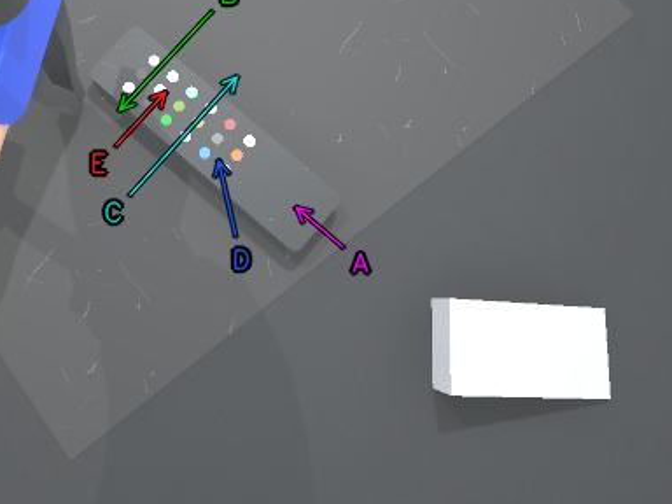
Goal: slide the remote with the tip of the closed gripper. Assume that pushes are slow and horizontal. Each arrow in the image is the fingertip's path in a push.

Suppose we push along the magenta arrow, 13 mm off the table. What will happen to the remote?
It slides along with almost no turn.
